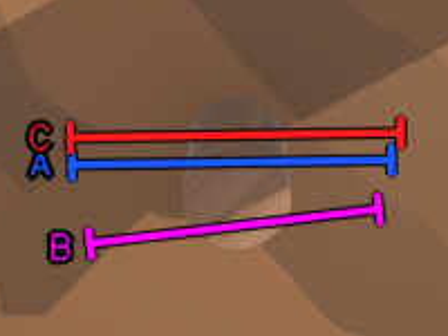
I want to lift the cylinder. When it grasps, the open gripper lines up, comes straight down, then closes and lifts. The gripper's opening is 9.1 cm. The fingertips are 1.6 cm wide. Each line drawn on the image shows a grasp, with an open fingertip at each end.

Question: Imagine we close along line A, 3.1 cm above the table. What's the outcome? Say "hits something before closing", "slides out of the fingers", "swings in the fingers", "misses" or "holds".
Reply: holds
